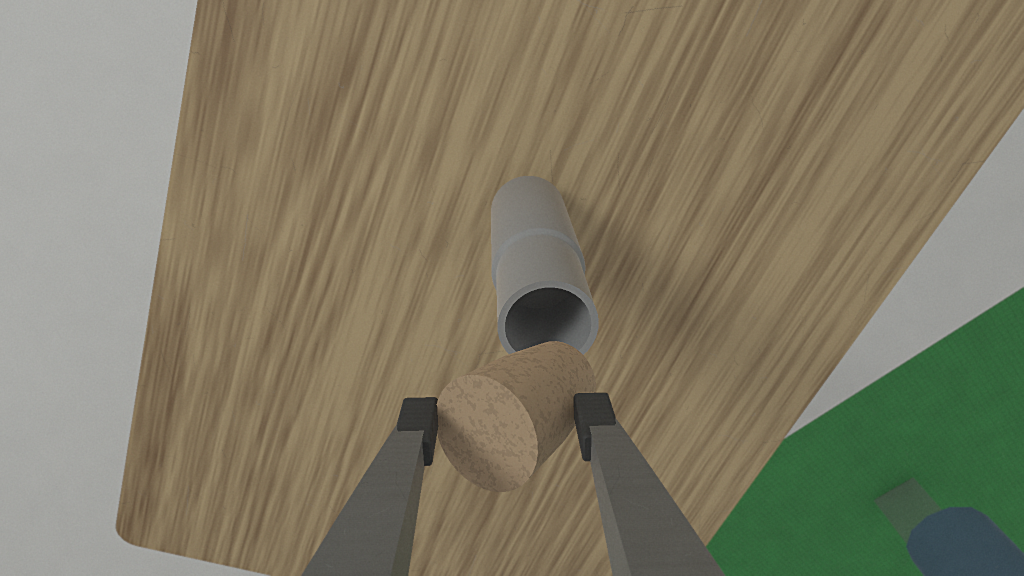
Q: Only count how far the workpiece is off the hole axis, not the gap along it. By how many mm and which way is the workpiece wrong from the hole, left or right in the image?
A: 0.6 mm right
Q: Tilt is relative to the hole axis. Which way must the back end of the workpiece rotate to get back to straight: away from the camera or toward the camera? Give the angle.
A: Away from the camera, 19°
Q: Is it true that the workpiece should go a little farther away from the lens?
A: No
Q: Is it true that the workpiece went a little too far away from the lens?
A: Yes
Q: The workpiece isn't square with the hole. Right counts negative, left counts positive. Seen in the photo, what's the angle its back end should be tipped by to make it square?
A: -31°
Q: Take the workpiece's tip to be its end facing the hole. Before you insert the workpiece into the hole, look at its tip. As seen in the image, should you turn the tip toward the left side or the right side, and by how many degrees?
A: The left side, 31 degrees
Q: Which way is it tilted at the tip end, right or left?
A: right
